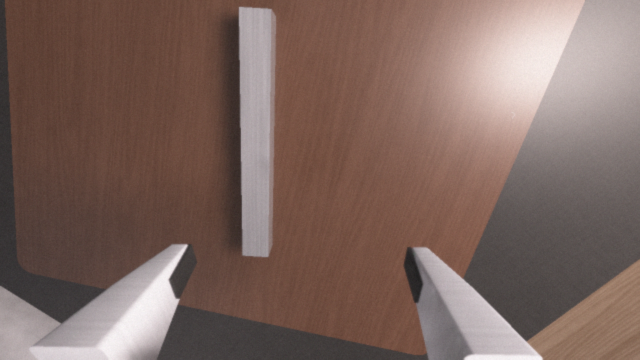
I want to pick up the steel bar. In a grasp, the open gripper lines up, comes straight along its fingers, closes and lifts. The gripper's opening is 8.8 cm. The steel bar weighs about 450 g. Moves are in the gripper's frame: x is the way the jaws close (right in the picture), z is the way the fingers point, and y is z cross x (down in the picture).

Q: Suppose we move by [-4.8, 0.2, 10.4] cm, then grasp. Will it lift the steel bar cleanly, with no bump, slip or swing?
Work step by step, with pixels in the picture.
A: Open fingertips: [183, 150] and [305, 151]
Their height above the table: 0.5 cm
Way in: clear.
The fingers overlap it by 1.5 cm from their tips.
Width at the pads: 1.9 cm
Once gripped, the pads press on it head-on.
Weight: about 450 g
Center of mass: [258, 144]
The pads can hold that.
Answer: Yes.
